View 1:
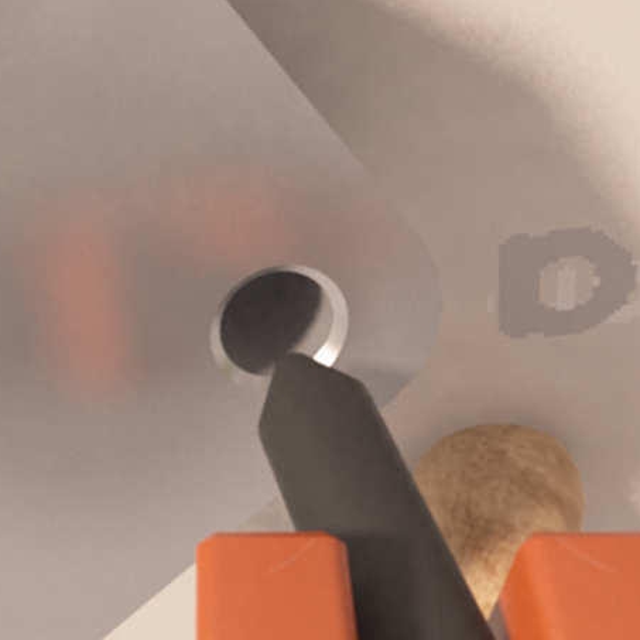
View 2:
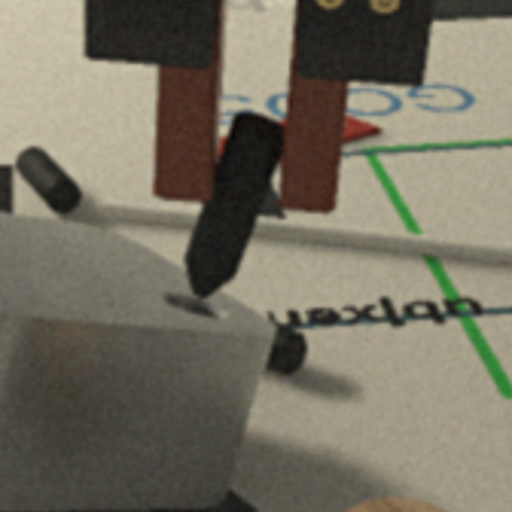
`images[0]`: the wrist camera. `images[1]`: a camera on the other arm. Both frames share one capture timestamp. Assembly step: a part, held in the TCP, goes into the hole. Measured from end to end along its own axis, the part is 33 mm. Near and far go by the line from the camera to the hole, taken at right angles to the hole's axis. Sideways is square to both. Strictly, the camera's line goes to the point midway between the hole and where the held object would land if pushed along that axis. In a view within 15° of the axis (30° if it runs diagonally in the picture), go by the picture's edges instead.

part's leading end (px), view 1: [291, 365]
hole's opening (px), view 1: [280, 330]
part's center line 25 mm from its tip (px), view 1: [410, 629]
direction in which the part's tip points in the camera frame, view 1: [-0.25, -0.65, 0.72]
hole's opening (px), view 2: [194, 305]
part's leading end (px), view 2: [200, 293]
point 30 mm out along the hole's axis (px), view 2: [243, 141]
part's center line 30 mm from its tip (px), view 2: [254, 143]
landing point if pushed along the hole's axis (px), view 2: [195, 308]
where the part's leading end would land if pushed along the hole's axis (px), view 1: [282, 349]

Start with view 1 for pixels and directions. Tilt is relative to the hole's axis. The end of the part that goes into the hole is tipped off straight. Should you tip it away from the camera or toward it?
away

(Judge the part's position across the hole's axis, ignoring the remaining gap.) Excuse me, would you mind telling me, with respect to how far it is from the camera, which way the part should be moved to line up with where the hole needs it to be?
Nearer the camera

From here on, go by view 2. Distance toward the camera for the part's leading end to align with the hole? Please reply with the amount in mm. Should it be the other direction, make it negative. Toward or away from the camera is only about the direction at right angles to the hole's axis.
-2.0

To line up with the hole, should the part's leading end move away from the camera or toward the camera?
away
